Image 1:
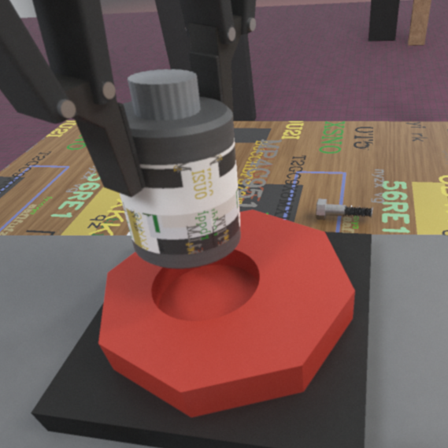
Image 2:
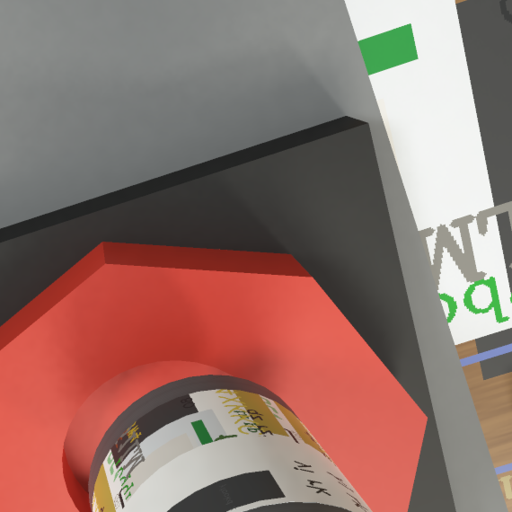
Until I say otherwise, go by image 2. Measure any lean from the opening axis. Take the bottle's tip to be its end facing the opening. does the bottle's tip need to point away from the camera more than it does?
yes
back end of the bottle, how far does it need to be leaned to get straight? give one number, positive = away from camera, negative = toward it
-2°
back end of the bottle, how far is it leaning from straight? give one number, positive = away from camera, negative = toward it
+2°
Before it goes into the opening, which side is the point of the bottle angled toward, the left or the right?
It's angled toward the left.
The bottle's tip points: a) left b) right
a
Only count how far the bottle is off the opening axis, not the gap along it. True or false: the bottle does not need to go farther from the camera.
False
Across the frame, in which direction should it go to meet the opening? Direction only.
left
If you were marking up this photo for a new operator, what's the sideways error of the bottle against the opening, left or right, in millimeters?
Right, 6 mm
